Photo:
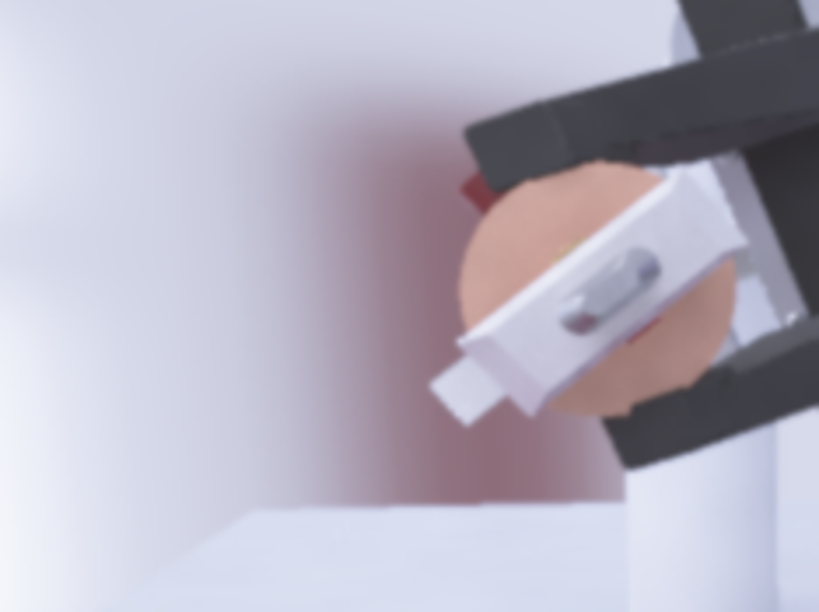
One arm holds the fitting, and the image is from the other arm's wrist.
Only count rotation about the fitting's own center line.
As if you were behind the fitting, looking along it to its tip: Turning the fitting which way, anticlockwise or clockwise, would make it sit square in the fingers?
anticlockwise

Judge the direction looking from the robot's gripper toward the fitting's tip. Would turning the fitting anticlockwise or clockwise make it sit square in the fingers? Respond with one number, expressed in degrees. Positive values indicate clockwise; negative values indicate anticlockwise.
-19
